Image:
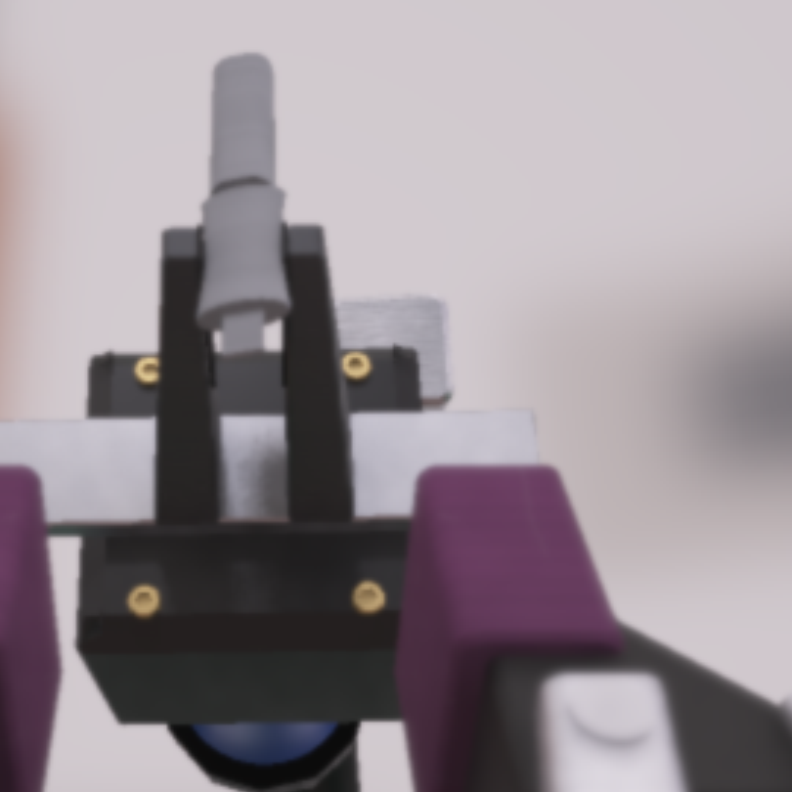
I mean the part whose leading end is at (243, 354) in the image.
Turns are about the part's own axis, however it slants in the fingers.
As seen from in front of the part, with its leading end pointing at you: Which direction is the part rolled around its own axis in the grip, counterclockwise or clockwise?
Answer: counterclockwise
